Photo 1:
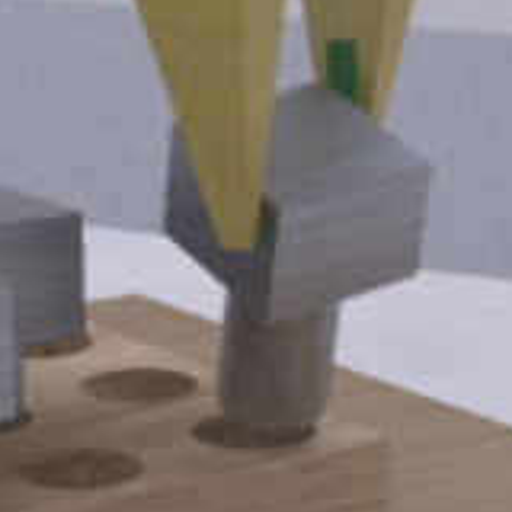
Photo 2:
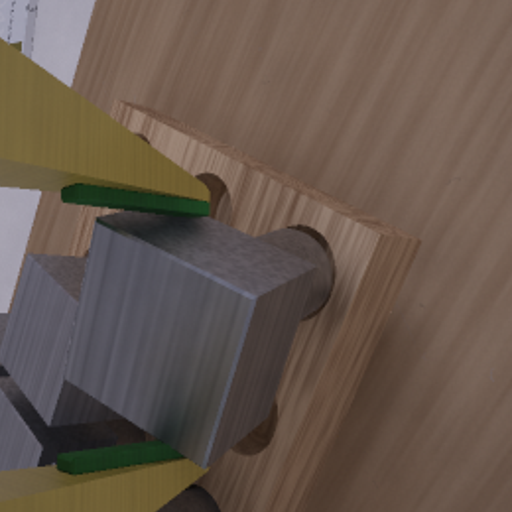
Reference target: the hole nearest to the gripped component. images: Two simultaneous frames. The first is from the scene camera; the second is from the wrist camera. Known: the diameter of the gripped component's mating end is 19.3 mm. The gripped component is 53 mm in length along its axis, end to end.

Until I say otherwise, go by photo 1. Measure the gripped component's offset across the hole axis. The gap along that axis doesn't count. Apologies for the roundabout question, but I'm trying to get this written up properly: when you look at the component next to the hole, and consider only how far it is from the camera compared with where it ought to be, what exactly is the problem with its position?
It's too close to the camera

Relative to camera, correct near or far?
Far

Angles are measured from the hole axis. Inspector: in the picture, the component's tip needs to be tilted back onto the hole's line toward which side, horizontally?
Right

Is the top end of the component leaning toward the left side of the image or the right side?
Right side

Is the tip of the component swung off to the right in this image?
No.

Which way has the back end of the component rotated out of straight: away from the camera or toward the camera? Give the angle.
Toward the camera, 20°

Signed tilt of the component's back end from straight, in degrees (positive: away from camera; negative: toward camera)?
-20°

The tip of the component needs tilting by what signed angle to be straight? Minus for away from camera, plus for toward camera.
+20°

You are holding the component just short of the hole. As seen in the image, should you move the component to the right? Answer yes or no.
No

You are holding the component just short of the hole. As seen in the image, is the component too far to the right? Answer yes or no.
Yes

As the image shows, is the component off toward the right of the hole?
Yes
